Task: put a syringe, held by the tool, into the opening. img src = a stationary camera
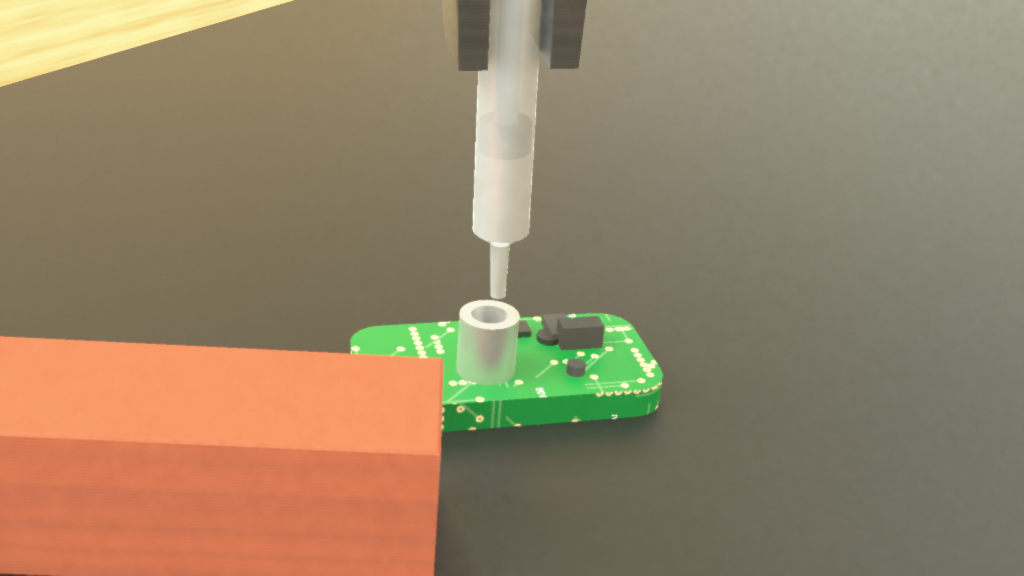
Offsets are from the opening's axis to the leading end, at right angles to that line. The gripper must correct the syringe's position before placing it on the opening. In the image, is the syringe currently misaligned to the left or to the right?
To the right
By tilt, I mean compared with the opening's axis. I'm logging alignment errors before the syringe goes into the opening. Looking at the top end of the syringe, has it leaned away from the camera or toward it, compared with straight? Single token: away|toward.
toward
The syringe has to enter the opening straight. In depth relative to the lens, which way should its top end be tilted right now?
Away from the lens
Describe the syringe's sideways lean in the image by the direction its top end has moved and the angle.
Left, 2°
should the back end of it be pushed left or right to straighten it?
right
